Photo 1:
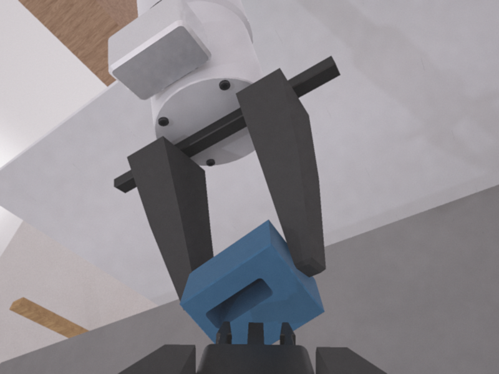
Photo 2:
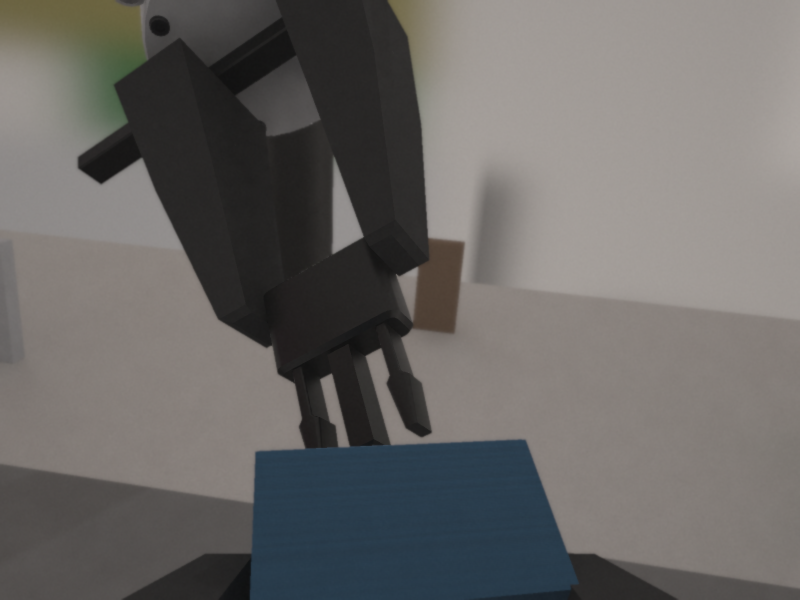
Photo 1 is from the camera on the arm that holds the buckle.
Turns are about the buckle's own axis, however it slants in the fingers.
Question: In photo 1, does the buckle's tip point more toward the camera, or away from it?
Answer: Away
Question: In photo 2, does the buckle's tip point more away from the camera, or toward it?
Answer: Toward
